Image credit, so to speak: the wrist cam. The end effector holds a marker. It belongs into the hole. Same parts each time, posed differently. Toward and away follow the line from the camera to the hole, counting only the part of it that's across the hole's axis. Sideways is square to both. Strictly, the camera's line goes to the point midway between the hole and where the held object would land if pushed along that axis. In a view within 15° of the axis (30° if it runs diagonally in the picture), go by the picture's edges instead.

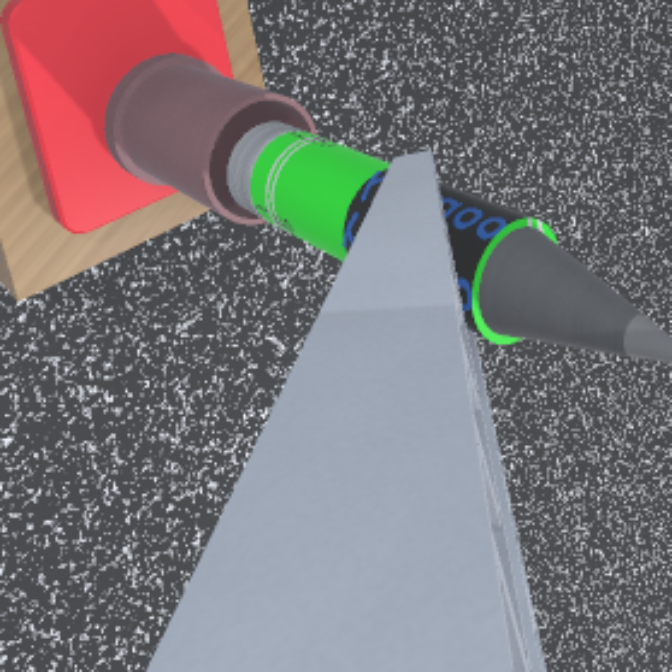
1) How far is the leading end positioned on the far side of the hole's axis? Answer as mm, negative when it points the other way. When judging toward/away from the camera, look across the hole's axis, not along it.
-1
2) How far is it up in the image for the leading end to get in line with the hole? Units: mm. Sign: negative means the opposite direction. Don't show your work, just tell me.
1
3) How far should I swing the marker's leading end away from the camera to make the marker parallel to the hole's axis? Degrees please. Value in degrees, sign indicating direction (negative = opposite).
0

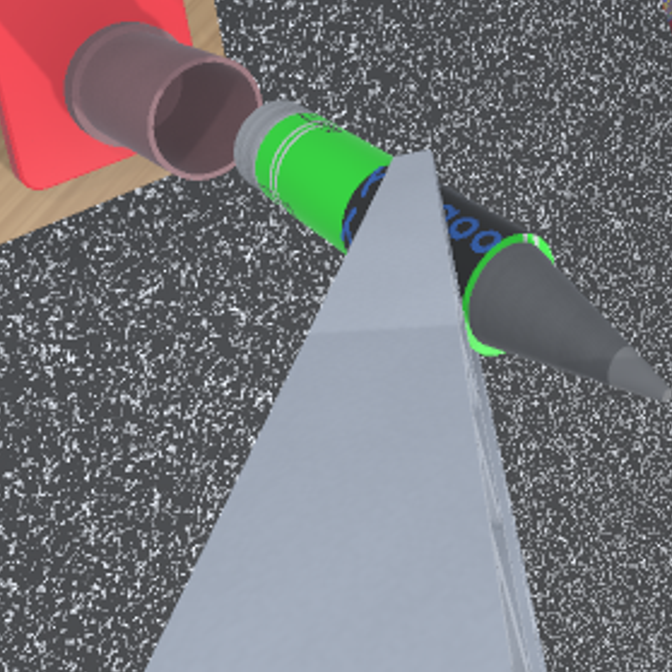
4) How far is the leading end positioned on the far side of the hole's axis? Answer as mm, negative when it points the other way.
5

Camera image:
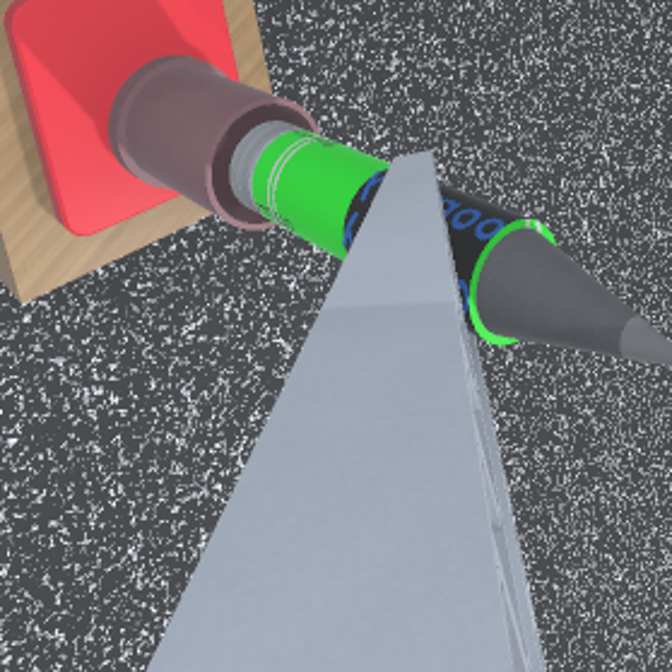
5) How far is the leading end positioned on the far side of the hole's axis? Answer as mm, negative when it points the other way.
0
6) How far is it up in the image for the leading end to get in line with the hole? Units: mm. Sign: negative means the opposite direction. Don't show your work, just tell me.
0
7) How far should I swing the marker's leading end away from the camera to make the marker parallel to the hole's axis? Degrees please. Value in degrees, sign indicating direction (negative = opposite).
0

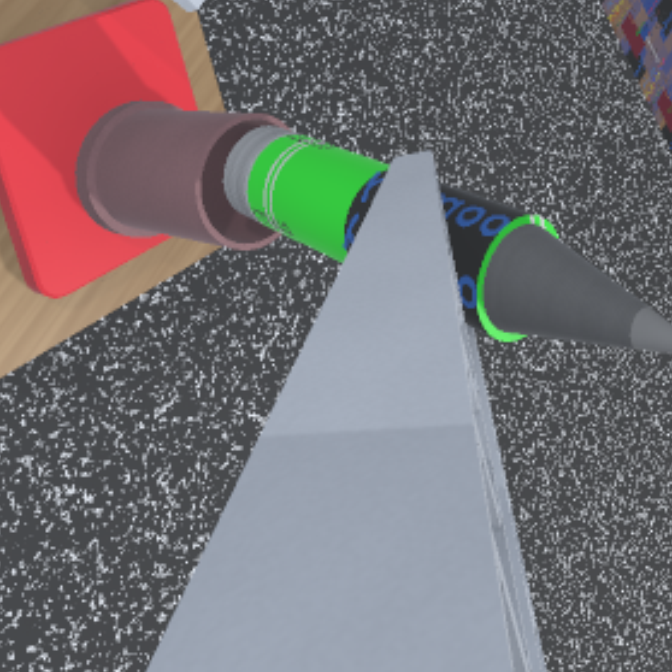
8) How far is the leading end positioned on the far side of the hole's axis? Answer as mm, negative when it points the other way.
0
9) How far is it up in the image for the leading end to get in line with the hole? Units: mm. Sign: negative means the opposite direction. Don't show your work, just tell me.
-2
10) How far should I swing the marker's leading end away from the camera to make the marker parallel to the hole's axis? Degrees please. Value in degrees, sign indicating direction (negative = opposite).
-3

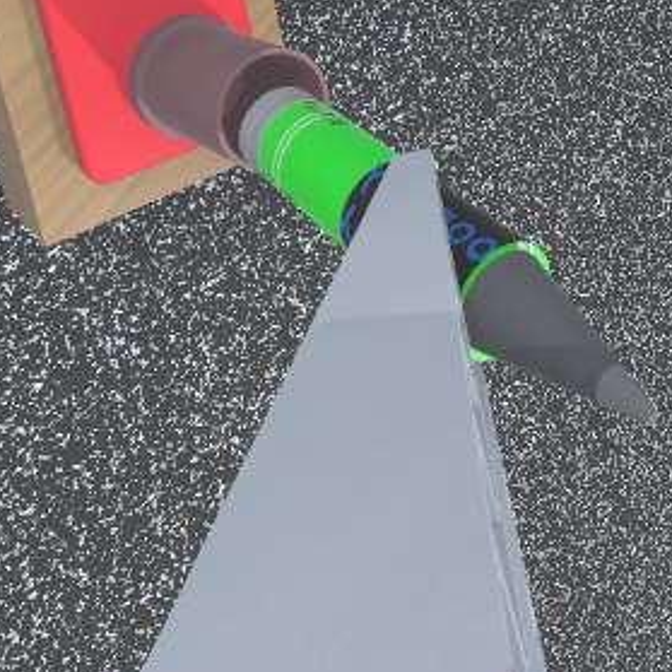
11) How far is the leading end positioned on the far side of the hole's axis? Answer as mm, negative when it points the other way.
-3
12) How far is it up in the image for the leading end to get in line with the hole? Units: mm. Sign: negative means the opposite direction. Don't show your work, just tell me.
3

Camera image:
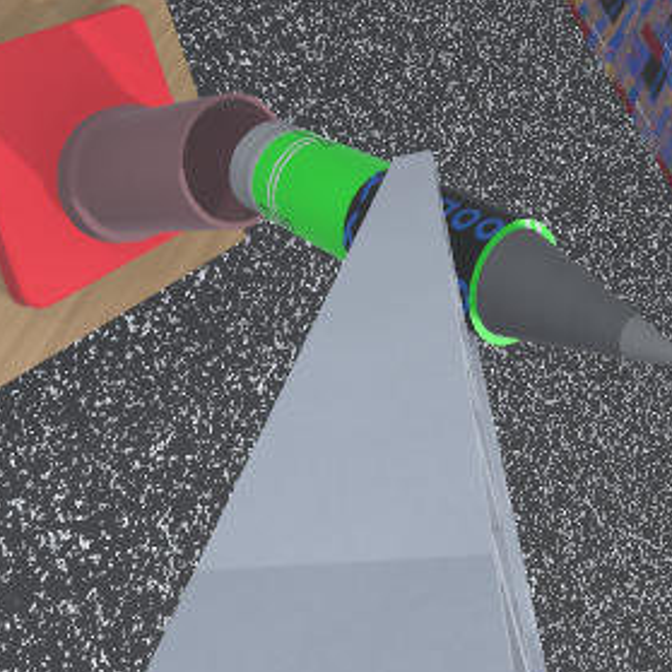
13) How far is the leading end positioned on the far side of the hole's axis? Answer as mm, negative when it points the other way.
6
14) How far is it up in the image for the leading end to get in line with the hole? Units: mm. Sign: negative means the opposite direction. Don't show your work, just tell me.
2
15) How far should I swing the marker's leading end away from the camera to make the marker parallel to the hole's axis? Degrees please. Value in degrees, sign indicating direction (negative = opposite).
-7

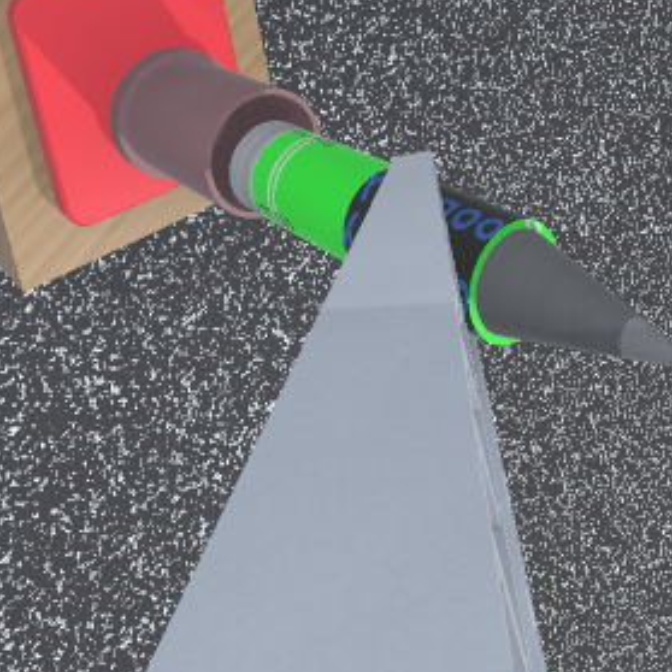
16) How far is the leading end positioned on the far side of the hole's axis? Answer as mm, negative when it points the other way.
-1
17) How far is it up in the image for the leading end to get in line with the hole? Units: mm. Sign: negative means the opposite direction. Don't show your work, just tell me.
2
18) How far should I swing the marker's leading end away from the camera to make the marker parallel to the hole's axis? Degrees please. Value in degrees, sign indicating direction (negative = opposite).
0

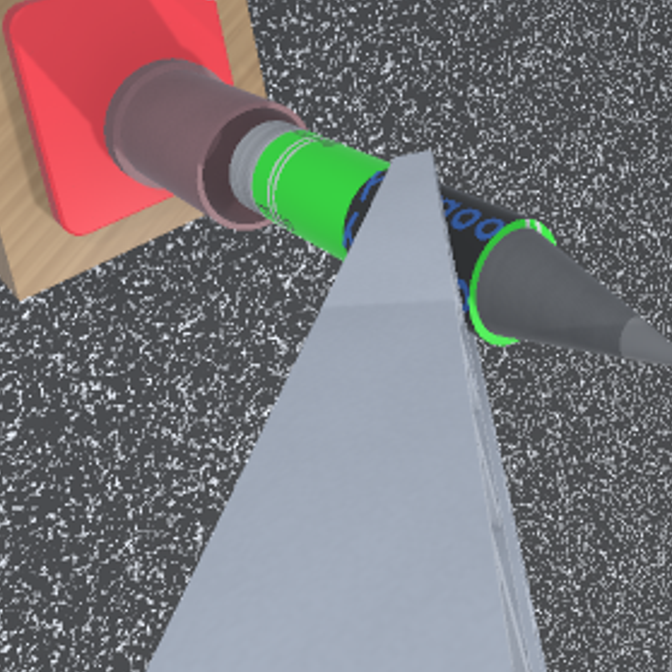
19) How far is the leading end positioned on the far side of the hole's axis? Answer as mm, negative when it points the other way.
-2
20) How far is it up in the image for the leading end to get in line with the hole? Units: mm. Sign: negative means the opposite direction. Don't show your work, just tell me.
-1
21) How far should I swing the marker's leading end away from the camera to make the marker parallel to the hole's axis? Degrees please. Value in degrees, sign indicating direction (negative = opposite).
0
